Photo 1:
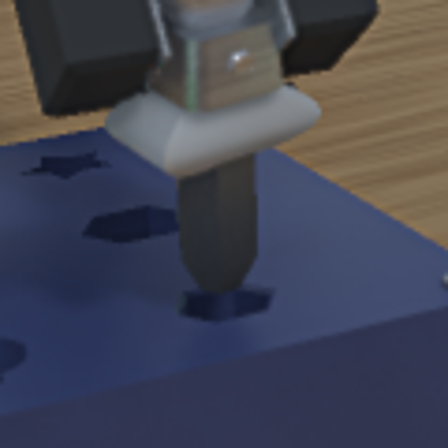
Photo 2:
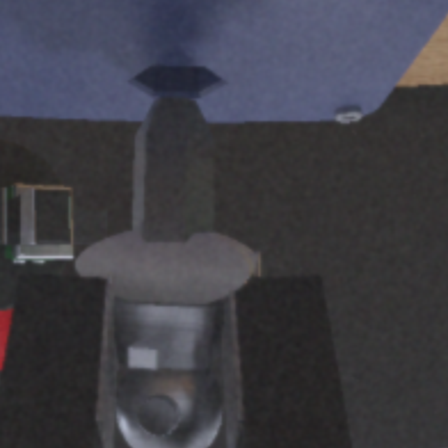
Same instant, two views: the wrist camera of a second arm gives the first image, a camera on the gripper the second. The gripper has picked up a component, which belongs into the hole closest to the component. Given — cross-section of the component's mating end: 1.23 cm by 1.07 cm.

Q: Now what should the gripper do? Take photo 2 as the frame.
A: Tilt the component's tail end 10.8° closer to the camera, pivoting on its tip. Roll it 12.4° clockwise, as seen from its tail end. Then guide it straight in.

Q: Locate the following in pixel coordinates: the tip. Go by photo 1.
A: (219, 282)

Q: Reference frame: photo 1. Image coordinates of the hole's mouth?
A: (224, 301)

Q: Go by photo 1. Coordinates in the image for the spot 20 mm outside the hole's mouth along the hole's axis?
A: (210, 167)

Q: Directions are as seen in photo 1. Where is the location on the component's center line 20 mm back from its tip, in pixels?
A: (214, 156)

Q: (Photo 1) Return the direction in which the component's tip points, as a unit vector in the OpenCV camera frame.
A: [0.02, 0.87, 0.48]

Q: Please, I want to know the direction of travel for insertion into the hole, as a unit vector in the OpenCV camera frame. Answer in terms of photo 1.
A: [0.09, 0.94, 0.32]

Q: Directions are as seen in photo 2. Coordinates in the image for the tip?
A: (174, 100)

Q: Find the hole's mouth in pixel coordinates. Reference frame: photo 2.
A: (177, 82)

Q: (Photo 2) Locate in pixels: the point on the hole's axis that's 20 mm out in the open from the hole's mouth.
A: (176, 207)

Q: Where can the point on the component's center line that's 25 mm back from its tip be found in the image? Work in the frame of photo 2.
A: (171, 261)

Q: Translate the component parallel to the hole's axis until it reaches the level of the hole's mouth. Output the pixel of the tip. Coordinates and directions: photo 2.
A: (174, 82)

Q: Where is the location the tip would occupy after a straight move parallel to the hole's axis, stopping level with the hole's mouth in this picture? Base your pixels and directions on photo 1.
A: (221, 301)

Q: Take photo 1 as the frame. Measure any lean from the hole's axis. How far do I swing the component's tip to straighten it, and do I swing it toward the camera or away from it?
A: 10.4°, toward the camera
